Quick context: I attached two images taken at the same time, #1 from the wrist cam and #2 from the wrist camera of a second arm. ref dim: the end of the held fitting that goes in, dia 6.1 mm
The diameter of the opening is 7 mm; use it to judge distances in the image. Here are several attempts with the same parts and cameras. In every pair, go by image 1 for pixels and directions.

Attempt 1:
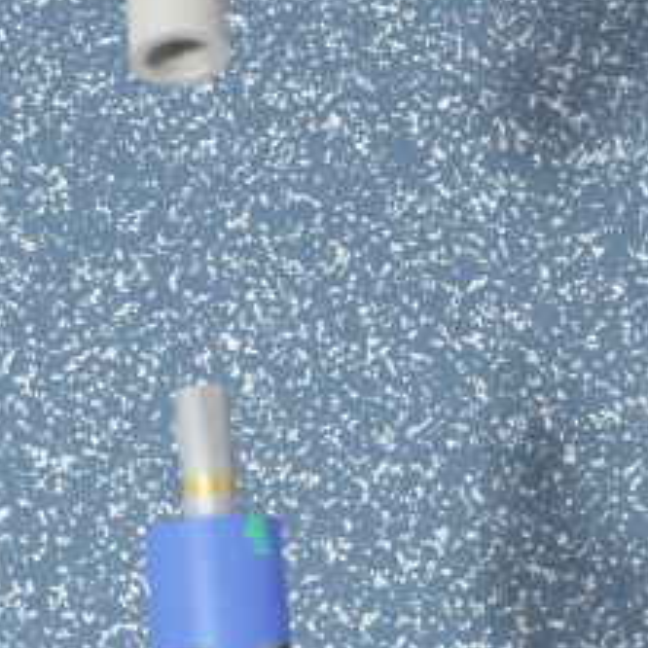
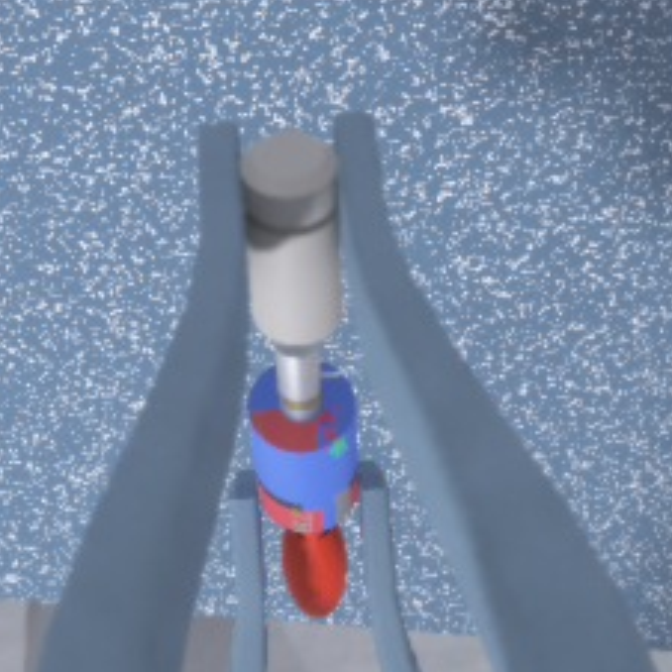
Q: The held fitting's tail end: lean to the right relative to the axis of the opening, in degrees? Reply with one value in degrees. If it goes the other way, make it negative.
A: +1
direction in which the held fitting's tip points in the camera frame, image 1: [-0.08, -0.99, 0.09]

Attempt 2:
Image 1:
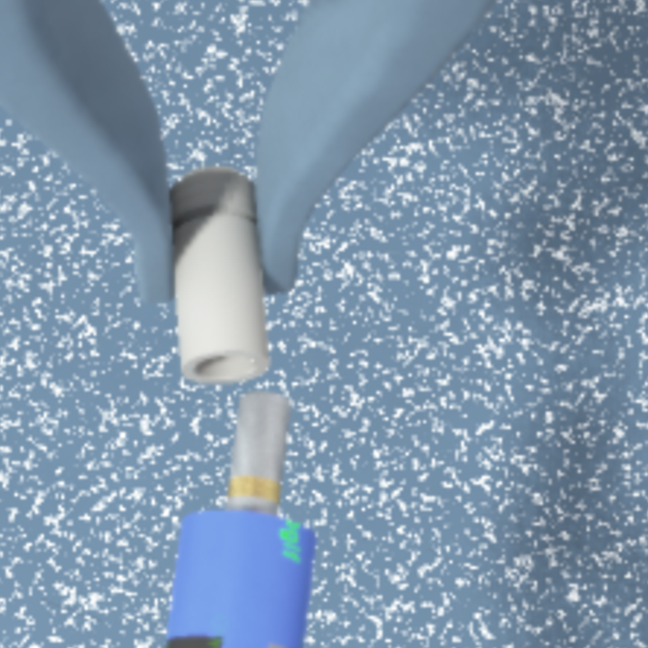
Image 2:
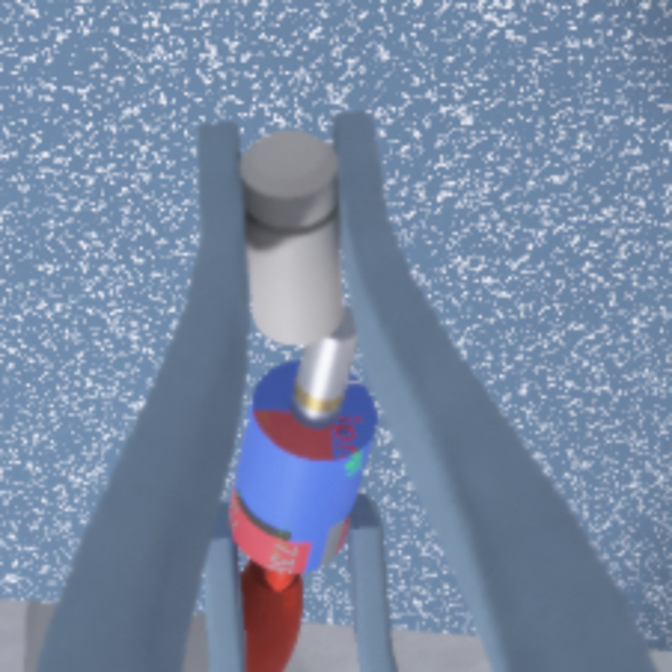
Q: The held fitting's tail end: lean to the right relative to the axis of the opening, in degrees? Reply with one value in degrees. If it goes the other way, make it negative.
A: -11
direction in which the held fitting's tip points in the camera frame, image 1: [0.14, -0.97, 0.21]

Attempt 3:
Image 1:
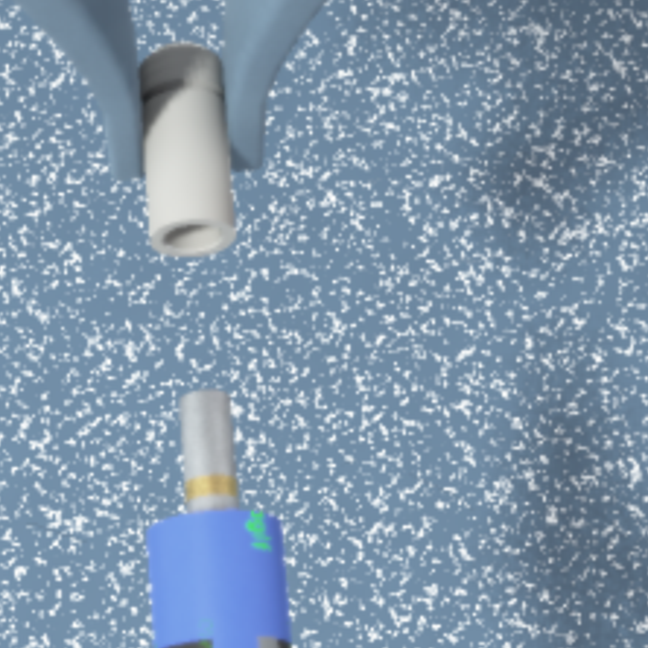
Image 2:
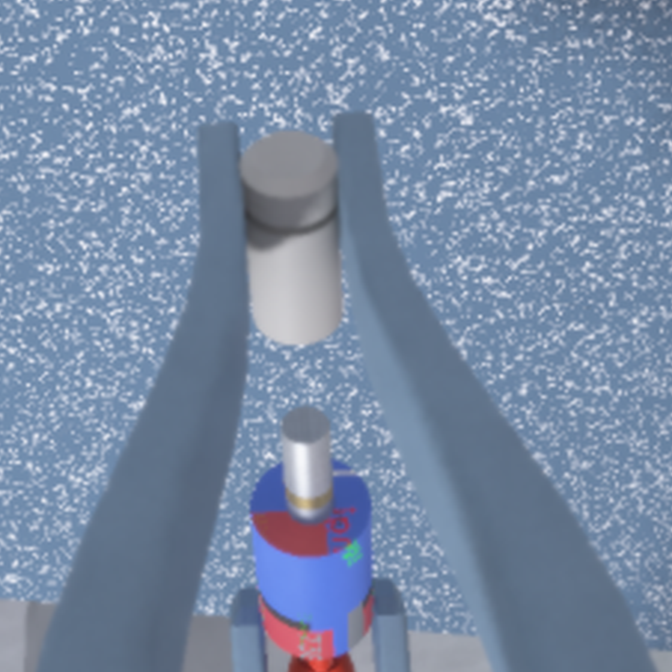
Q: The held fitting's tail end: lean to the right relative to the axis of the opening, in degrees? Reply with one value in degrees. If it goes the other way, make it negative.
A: 0
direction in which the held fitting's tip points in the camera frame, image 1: [-0.06, -0.97, 0.22]

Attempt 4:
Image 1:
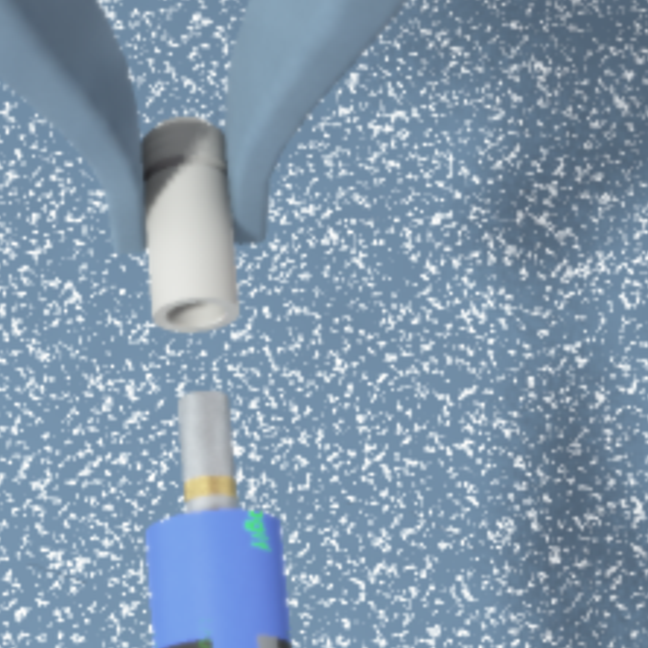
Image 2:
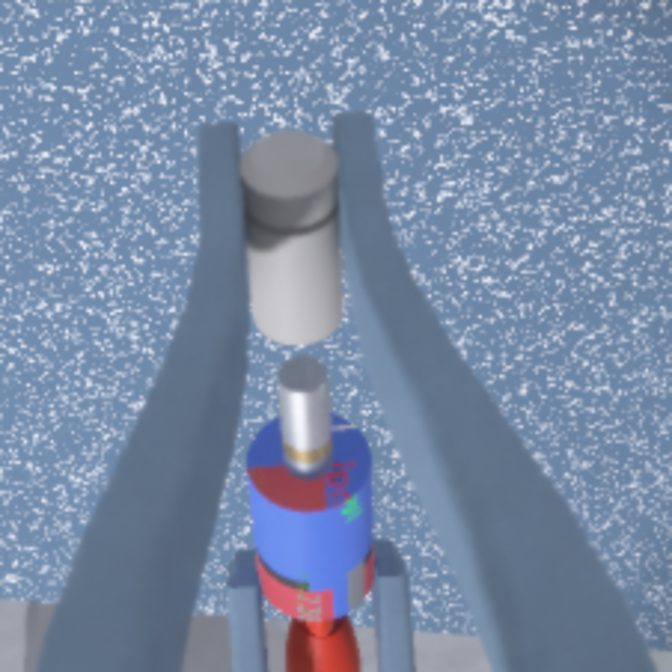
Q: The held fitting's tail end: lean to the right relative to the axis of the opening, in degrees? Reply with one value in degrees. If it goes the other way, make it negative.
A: 0
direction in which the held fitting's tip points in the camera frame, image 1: [-0.07, -0.97, 0.23]

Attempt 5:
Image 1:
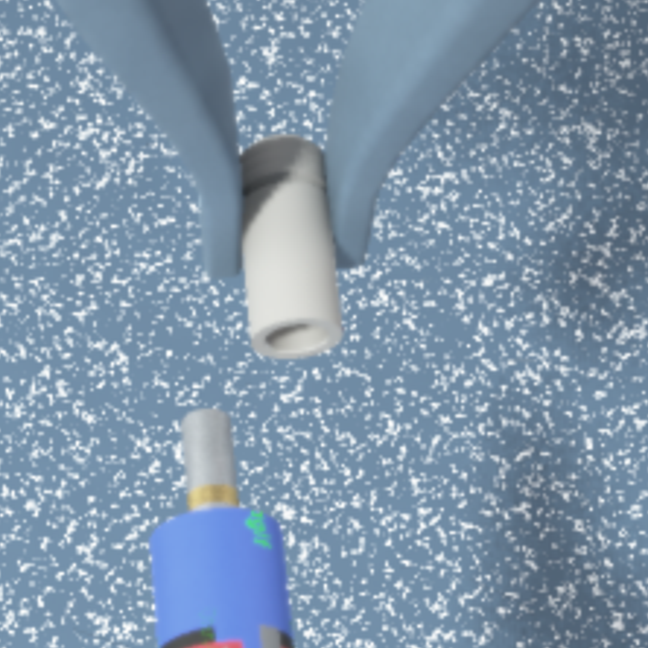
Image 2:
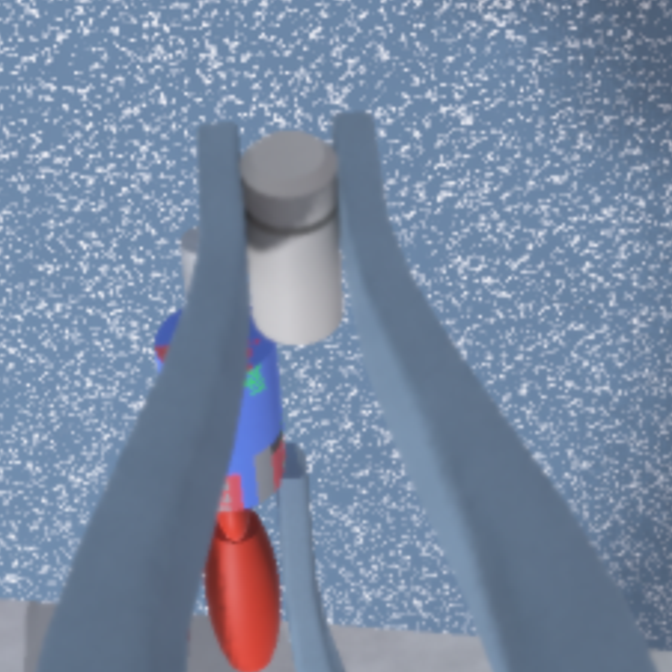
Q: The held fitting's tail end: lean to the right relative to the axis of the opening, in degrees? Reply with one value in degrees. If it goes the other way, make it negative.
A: +1
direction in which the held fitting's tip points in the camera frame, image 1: [-0.06, -0.92, 0.40]

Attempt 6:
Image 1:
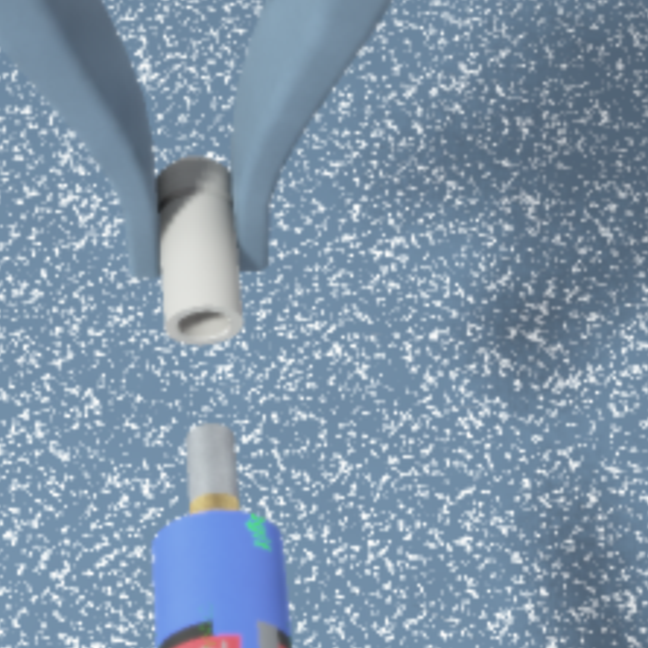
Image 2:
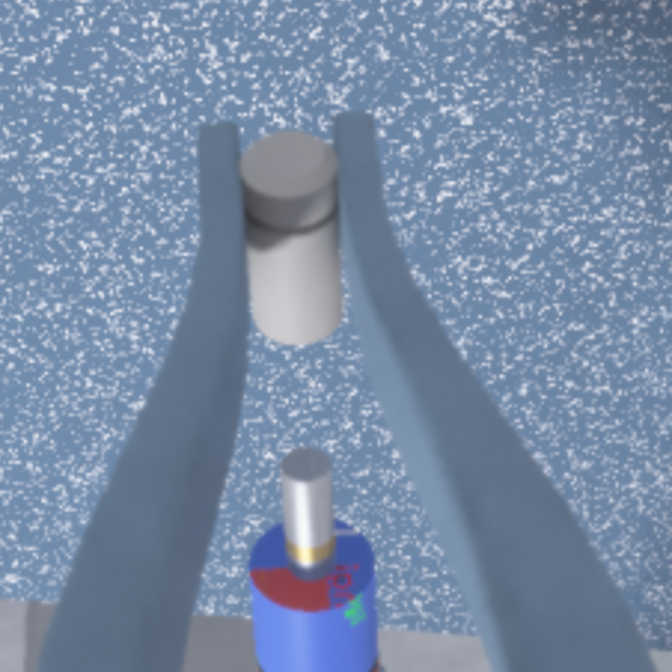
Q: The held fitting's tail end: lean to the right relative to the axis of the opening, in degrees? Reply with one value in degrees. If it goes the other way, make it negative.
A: 0
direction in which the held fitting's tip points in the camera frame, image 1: [-0.04, -0.87, 0.49]
